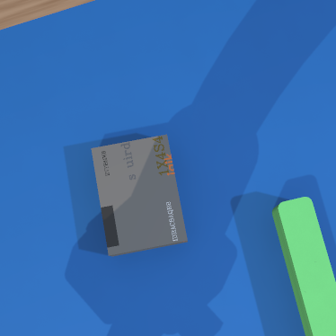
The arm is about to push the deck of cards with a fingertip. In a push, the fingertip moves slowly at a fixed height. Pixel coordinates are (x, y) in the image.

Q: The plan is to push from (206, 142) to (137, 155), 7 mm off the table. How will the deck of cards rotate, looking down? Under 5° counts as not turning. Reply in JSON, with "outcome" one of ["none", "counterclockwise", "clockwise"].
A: {"outcome": "counterclockwise"}
